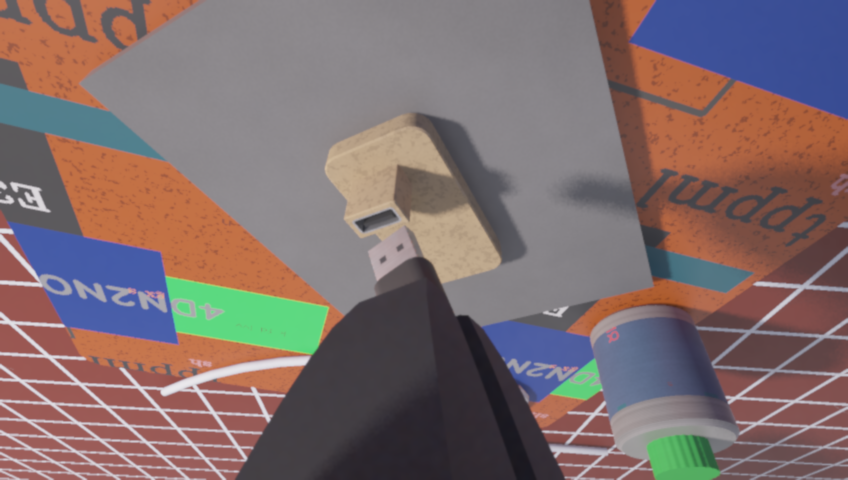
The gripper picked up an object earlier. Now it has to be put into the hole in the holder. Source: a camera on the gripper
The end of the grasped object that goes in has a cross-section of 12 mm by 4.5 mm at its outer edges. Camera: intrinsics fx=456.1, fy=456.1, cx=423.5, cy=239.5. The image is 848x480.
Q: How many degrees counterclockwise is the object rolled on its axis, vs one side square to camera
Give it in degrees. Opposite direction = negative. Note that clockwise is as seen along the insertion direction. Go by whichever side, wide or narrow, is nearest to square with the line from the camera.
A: +23

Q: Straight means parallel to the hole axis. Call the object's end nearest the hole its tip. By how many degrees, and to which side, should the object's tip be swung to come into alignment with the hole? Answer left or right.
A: 18 degrees, right

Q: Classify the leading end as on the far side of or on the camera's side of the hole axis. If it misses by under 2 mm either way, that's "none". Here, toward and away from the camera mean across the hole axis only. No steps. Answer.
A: Camera's side

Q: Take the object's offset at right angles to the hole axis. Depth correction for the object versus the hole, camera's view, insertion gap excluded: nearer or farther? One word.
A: farther

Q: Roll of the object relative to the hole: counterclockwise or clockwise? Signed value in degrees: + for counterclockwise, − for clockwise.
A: +6

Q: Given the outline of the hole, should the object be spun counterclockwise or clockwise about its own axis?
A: Clockwise

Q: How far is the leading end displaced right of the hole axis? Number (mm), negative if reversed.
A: +4.5

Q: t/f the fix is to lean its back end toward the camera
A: false

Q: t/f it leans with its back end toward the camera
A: true

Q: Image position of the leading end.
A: [391, 241]

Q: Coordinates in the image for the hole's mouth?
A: [376, 220]

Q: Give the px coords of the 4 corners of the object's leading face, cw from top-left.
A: [367, 251], [404, 224], [414, 232], [378, 258]

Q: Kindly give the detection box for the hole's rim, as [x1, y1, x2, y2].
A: [353, 208, 400, 232]

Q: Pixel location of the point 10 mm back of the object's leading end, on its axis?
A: [401, 270]

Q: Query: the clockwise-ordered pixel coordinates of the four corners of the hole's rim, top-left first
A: [353, 221], [391, 208], [400, 220], [363, 232]

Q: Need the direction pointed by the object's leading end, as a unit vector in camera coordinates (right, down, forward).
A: [-0.30, -0.68, 0.67]

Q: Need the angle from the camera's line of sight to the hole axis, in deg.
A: 46

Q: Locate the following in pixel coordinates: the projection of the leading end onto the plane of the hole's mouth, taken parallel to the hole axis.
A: [395, 202]

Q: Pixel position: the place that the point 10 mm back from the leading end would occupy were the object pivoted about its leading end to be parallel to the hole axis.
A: [387, 273]
